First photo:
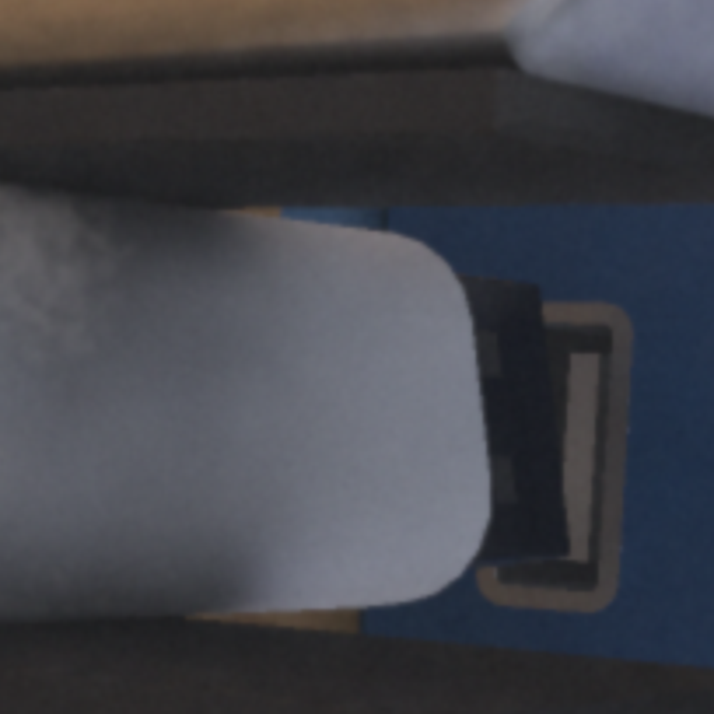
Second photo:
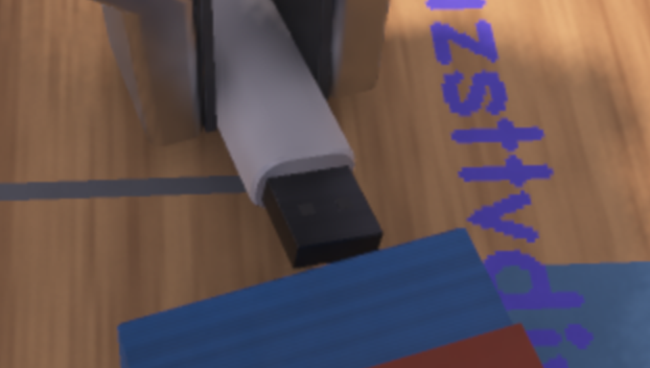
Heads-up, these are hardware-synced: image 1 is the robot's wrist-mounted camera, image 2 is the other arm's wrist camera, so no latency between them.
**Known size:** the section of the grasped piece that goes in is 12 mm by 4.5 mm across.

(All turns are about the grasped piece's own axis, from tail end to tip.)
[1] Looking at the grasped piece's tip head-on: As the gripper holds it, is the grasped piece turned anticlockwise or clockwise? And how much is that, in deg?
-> 10.4° clockwise

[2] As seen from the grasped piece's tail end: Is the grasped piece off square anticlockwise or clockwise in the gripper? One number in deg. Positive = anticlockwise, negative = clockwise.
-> 10.4

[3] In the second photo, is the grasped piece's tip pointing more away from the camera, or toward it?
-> Toward
